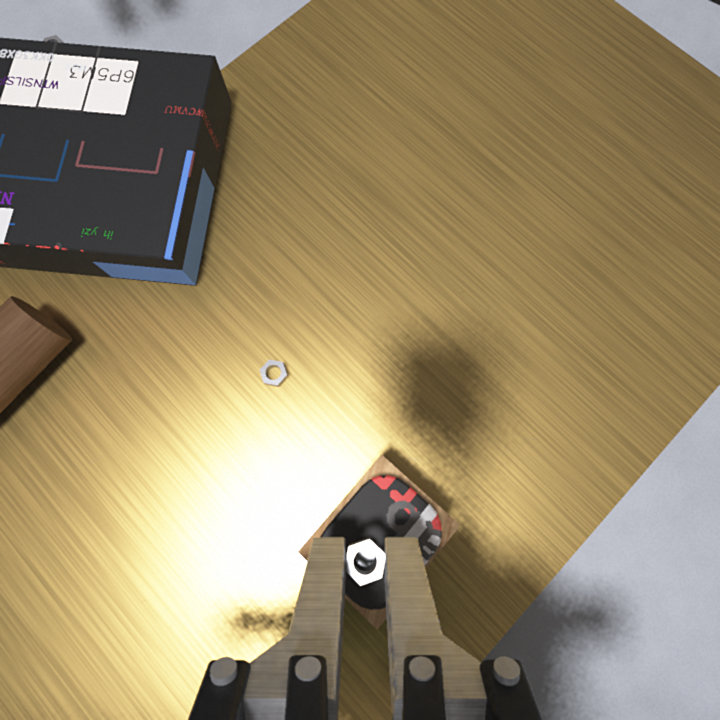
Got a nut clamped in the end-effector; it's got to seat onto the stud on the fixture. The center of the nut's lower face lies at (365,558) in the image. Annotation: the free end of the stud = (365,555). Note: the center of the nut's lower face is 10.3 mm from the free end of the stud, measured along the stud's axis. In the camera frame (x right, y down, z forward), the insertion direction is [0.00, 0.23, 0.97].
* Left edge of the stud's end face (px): (354,555)
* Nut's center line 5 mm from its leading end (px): (365,562)
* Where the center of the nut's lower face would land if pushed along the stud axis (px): (365,552)
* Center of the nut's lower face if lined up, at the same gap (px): (365,562)
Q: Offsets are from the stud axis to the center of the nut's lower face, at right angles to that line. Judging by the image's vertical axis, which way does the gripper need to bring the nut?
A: Down
